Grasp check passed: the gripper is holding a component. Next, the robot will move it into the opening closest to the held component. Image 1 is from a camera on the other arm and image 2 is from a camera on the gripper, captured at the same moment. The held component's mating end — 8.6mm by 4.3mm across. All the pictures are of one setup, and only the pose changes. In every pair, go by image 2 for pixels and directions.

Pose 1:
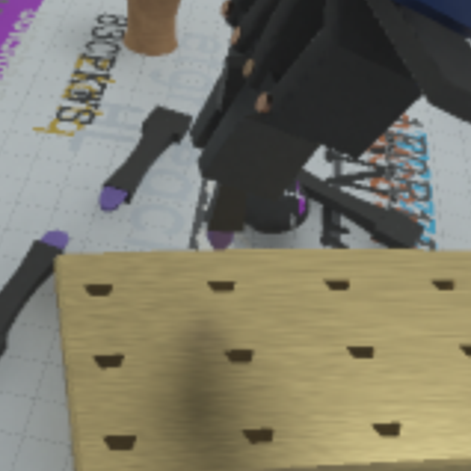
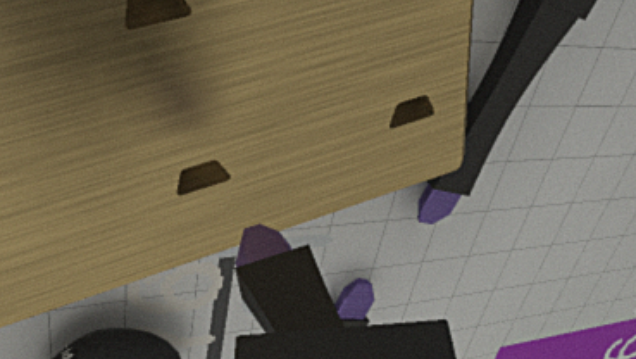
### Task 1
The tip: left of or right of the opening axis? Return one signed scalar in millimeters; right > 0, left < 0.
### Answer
+3
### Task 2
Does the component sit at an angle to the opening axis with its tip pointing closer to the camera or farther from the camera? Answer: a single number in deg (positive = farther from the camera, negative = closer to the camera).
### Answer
+2
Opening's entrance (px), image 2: [201, 176]
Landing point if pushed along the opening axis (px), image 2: [221, 172]
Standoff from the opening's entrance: 16 mm

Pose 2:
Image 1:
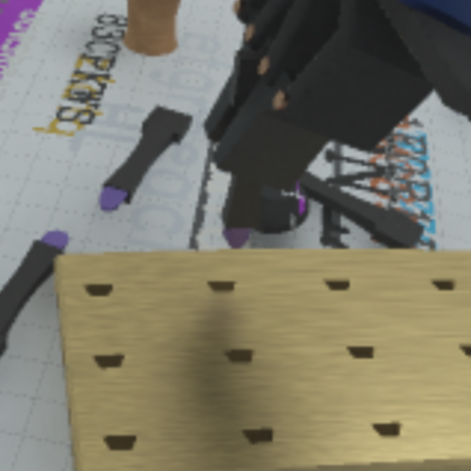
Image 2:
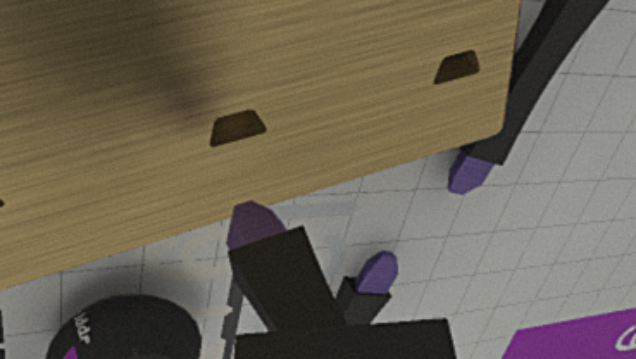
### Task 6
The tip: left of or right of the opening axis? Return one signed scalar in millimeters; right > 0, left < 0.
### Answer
-5
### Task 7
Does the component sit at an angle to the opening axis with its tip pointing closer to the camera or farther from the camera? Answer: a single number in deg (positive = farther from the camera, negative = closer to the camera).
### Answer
-3
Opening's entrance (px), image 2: [236, 127]
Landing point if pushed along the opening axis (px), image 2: [218, 161]
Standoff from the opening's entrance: 12 mm

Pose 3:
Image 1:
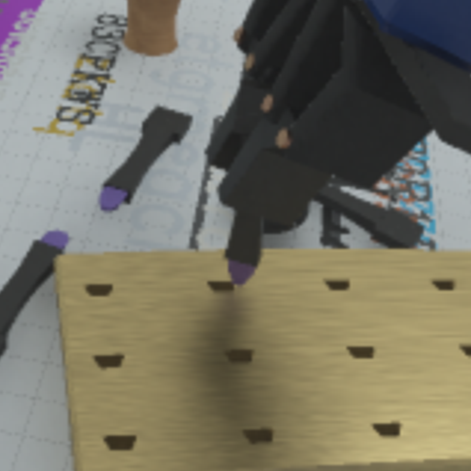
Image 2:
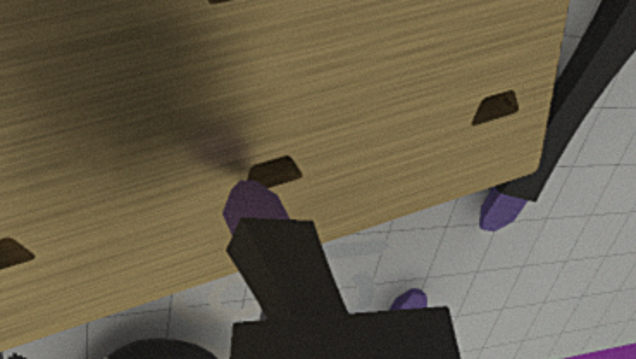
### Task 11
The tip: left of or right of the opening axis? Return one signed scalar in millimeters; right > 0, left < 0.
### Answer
-4
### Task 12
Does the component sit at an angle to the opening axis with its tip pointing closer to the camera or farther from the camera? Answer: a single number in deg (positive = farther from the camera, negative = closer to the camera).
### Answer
-7
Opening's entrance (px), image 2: [272, 173]
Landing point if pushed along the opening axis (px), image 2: [240, 176]
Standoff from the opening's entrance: 2 mm
